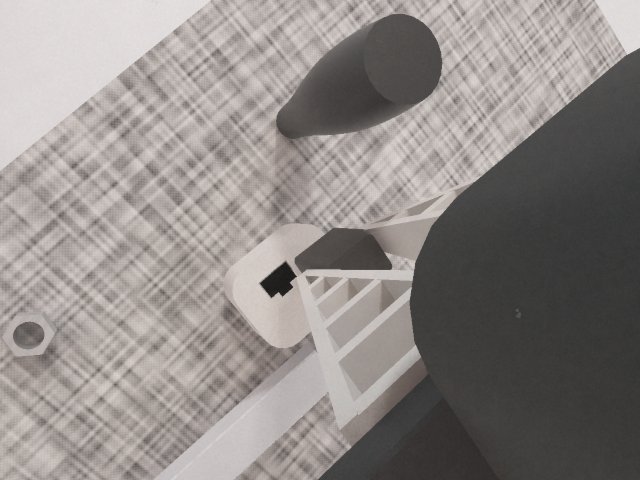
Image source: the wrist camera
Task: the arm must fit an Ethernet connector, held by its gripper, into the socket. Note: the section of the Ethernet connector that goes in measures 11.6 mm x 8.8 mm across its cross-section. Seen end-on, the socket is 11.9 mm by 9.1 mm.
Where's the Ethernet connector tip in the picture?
(311, 256)
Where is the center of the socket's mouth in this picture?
(278, 279)
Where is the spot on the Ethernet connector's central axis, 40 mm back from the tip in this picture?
(356, 266)
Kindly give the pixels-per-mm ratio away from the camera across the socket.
2.7
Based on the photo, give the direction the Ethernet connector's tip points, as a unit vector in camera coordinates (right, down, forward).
[-0.33, -0.04, 0.94]
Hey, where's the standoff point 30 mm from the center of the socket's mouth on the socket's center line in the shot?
(306, 290)
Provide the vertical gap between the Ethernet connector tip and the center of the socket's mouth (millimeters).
6.5 mm
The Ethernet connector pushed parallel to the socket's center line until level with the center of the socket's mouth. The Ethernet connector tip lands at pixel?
(305, 255)
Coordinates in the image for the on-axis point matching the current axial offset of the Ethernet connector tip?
(283, 281)
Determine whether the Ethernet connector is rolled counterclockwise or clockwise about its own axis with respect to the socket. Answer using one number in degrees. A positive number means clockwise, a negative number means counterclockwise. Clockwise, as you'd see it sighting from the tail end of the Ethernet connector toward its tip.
2
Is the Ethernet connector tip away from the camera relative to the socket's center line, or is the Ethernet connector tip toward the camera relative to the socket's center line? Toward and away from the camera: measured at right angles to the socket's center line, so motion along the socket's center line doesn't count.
Away
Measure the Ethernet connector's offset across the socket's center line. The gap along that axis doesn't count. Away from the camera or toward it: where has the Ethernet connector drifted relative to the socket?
Away from it
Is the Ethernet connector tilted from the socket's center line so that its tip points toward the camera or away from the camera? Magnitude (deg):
Away, 1°
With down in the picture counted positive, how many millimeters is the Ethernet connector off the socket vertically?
-11.0 mm
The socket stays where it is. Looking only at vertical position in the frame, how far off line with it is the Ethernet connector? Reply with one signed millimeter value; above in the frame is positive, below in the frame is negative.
+11.0 mm
